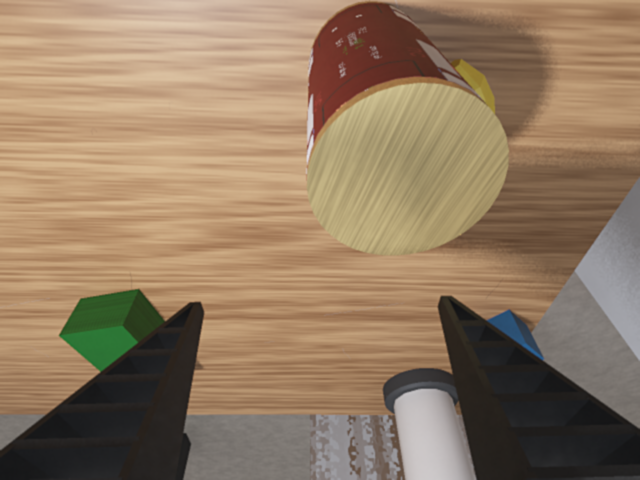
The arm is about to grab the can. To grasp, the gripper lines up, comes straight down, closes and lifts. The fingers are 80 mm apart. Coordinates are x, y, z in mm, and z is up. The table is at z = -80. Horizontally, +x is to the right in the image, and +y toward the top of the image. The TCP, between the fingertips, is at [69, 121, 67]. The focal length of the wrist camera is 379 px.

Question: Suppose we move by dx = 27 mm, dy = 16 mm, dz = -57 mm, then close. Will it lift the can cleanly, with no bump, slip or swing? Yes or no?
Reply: Yes

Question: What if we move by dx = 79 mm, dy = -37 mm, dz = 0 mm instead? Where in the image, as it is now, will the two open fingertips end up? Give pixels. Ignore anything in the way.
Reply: [417, 362] and [613, 357]

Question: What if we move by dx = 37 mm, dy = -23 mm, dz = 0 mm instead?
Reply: [313, 342] and [523, 337]

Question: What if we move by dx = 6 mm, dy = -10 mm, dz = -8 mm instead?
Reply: [229, 306] and [444, 301]

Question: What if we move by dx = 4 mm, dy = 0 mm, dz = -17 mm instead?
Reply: [222, 270] and [437, 265]

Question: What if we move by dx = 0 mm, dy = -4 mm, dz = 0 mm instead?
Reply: [205, 315] and [436, 309]

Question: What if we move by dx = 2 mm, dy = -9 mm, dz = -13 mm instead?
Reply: [220, 293] and [430, 288]

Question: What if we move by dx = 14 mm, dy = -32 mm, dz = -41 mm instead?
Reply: [264, 281] and [432, 277]

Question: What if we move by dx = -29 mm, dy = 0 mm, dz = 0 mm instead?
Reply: [116, 308] and [353, 302]
